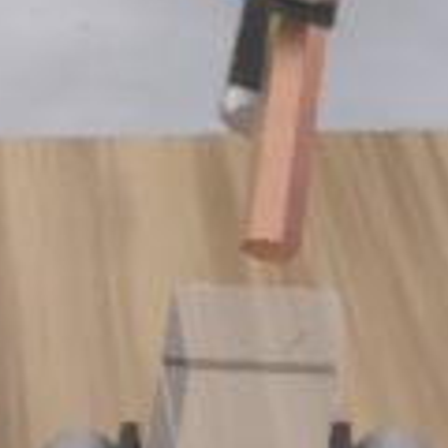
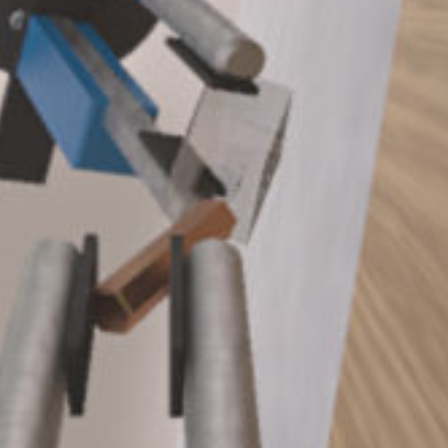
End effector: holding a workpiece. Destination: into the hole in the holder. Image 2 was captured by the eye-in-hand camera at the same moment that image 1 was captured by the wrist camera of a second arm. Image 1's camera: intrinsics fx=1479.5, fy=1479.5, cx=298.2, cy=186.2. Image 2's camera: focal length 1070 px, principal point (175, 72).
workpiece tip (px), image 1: (269, 253)
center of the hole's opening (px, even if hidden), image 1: (262, 329)
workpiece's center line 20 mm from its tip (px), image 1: (288, 106)
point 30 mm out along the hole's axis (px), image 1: (285, 137)
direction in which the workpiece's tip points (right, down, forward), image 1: [-0.11, 0.91, -0.40]
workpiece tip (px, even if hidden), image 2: (217, 217)
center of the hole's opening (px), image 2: (217, 187)
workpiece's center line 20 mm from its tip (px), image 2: (164, 264)
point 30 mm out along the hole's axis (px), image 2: (193, 267)
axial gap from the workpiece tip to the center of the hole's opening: 12 mm
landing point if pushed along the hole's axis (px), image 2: (226, 187)
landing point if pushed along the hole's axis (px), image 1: (258, 337)

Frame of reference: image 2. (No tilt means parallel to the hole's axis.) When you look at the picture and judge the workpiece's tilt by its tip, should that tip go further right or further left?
The tip should go further left.

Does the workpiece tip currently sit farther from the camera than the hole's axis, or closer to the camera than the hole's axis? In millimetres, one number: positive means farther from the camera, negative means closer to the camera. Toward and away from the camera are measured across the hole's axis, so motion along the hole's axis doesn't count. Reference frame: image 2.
0

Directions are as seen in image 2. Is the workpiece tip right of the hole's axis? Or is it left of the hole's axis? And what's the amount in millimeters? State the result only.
2 mm right
